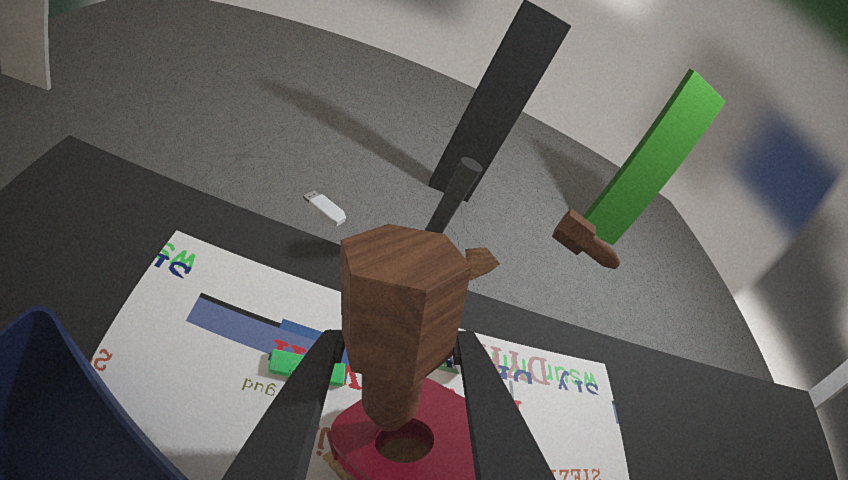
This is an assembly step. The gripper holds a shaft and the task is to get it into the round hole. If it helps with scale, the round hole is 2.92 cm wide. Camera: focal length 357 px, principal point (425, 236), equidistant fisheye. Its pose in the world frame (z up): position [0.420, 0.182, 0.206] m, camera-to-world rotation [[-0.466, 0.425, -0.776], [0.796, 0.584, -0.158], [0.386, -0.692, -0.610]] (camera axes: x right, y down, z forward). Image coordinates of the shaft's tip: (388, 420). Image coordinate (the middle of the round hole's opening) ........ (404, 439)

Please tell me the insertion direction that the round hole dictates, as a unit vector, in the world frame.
[0.13, 0.49, -0.86]
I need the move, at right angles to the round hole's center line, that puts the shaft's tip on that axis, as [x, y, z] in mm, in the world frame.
[3.8, 9.2, 5.7]
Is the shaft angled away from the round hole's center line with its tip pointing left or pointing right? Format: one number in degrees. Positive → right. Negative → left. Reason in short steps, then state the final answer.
Tip at (388, 420)
50 mm back along its center line: (394, 352)
If it were straight, that would be at (382, 343)
The difference has a component of 11.7 px right
At about 2.46 px/mm, that's 11.7 / 2.46 = 4.8 mm
Its tail end leans asin(4.8 / 50) = 6° that way, so its tip points left
So: -6
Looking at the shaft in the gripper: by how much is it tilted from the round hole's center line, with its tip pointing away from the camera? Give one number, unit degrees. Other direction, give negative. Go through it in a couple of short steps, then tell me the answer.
If it were straight, the shaft would be seen about 40° from end-on
It's seen about 34° from end-on
Its tail end leans 40 - 34 = 6° toward the camera, so its tip points away from the camera
So: 6
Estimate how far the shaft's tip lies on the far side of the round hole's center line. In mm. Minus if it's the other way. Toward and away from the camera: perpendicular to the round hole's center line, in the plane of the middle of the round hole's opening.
9.2
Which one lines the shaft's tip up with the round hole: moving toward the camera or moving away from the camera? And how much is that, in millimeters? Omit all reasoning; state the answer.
toward, 9.2 mm
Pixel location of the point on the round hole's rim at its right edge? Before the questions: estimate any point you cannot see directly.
(433, 436)
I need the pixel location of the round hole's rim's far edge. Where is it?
(402, 417)
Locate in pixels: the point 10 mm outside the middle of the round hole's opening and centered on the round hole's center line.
(403, 426)
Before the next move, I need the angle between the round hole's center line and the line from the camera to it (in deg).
37 deg
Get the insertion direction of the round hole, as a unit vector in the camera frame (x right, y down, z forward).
[-0.01, 0.94, 0.35]
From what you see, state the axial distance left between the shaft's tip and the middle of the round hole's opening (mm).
3.9 mm
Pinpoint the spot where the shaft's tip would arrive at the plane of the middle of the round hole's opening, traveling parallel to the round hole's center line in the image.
(389, 425)
